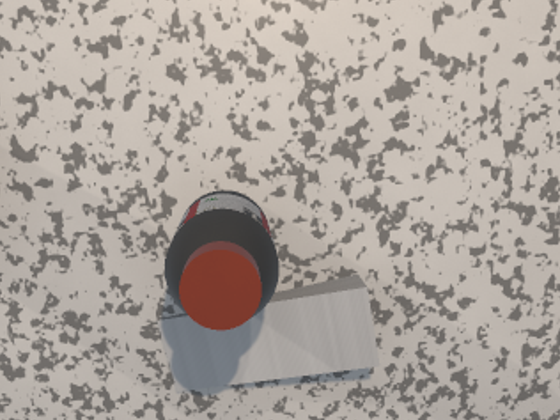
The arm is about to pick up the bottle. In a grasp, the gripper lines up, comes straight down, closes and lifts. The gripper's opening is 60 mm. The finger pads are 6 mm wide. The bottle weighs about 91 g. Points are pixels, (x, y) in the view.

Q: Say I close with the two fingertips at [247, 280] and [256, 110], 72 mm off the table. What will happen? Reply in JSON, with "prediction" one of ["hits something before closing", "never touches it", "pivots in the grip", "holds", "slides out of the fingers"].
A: {"prediction": "hits something before closing"}
